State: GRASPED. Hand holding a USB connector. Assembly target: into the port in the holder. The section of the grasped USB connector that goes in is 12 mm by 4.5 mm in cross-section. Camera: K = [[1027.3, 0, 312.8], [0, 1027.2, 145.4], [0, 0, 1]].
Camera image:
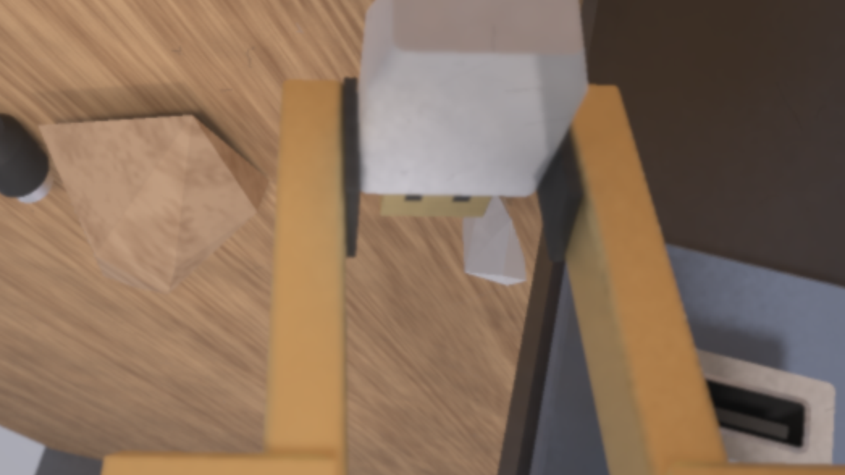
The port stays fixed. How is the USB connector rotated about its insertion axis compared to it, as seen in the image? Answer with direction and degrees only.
counterclockwise 14 degrees

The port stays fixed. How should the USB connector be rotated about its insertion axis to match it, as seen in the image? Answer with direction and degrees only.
clockwise 14 degrees

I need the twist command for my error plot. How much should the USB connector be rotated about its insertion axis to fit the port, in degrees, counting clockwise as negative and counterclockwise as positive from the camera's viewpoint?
-14°

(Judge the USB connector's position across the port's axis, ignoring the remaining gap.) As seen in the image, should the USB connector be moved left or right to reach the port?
Right

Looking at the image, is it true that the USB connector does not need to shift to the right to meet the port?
No

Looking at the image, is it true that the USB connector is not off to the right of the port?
Yes

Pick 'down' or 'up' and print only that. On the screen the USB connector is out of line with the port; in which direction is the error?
up

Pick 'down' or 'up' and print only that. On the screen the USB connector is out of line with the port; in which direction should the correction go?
down
